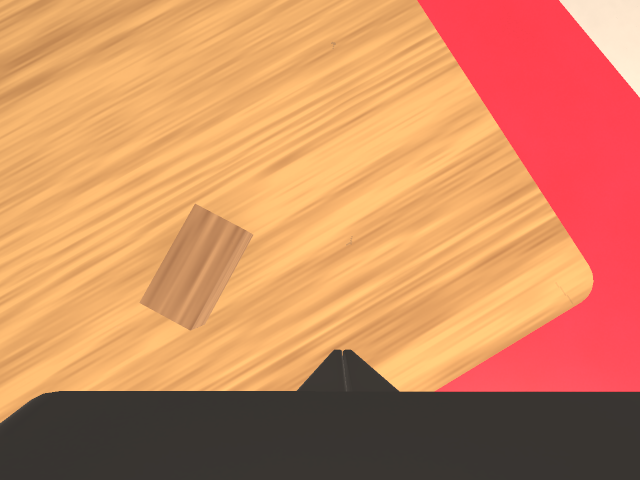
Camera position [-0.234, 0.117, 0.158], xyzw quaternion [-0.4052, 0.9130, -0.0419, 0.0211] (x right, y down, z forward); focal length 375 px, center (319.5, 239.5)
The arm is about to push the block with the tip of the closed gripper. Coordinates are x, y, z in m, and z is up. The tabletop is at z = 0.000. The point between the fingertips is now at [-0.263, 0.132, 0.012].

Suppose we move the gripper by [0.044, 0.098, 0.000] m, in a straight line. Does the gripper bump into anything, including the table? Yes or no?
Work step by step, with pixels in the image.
Path of the gripper's tip: [342, 357] to [68, 448]
Height above the table: 0.012 m to 0.012 m
Nothing is in the way.
Answer: No
